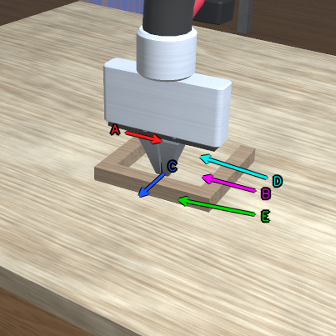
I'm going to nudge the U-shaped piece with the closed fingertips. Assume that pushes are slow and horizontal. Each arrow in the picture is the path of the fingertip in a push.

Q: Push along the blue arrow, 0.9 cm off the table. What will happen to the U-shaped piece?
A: It slides along with almost no turn.
